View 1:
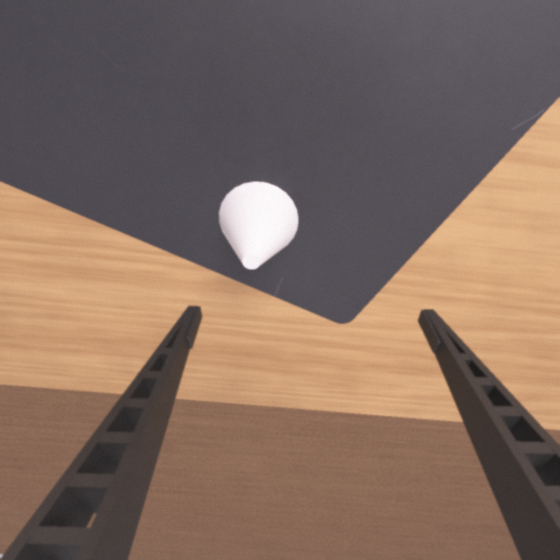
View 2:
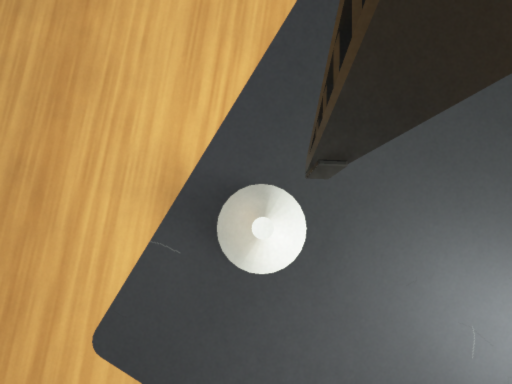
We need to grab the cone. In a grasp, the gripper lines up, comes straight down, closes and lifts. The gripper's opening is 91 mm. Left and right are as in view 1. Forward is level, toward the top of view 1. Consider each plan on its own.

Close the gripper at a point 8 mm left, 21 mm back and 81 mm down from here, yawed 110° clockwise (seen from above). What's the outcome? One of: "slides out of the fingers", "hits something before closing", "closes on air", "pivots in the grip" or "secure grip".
closes on air

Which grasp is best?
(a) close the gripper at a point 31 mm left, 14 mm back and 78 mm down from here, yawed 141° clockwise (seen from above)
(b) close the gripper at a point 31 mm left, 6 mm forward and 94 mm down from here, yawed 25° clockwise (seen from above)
(a)

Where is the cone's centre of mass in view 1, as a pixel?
[256, 231]
